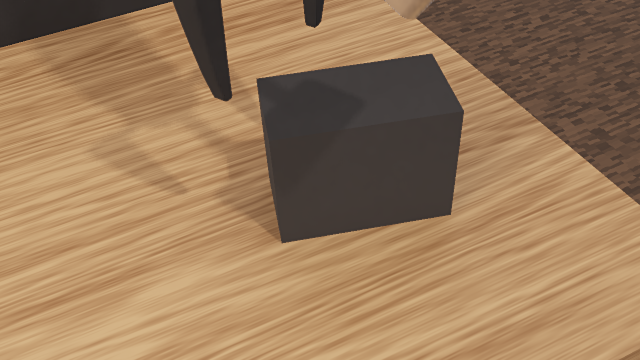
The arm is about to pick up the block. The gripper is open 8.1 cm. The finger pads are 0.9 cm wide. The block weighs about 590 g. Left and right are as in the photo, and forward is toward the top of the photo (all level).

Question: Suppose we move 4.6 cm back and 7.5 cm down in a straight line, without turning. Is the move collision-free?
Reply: No
